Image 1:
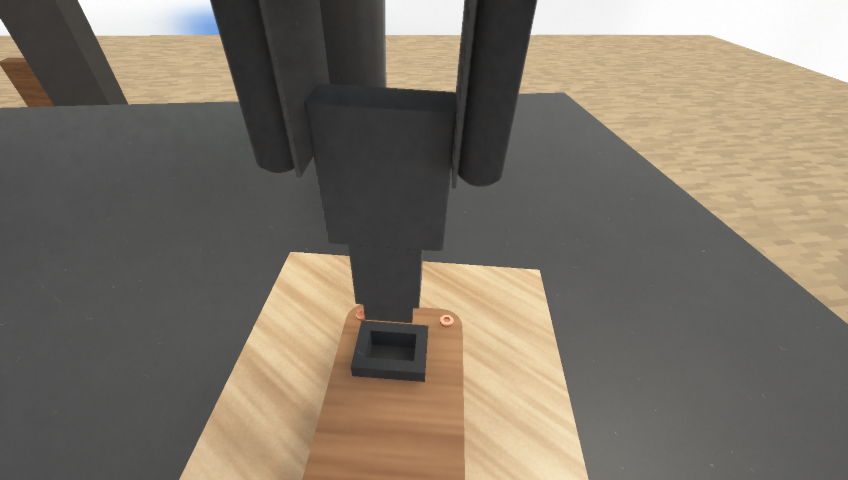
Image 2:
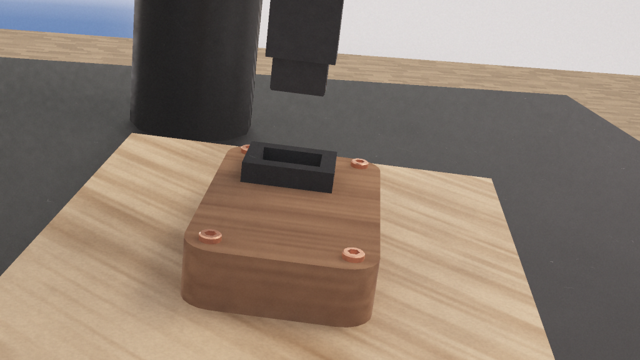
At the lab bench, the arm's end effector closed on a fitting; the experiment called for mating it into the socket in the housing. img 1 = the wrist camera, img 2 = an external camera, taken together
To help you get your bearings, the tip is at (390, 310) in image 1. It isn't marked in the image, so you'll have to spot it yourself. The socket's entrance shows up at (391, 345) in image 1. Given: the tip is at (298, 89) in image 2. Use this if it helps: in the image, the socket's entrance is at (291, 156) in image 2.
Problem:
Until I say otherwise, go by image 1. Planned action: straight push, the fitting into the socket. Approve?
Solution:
Yes. It's lined up and straight, so slide it straight in.
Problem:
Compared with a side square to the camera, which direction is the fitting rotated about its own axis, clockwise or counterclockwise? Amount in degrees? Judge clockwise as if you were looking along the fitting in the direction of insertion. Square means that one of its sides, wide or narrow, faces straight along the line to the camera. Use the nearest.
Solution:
clockwise, 9°
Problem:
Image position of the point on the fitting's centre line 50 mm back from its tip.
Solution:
(385, 144)
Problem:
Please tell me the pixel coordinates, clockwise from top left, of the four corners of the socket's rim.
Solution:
(370, 330), (416, 333), (414, 361), (364, 357)
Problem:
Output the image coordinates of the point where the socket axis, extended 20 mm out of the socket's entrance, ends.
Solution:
(390, 303)
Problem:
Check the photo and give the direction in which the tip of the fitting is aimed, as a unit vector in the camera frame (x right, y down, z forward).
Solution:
[-0.04, 0.75, 0.66]
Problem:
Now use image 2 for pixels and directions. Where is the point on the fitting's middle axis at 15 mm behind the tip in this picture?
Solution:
(305, 26)
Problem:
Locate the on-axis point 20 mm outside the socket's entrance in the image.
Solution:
(299, 76)
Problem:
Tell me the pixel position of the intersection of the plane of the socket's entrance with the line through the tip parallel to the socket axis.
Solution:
(291, 156)
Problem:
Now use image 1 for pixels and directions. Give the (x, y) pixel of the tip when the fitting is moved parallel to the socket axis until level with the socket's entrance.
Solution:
(391, 345)
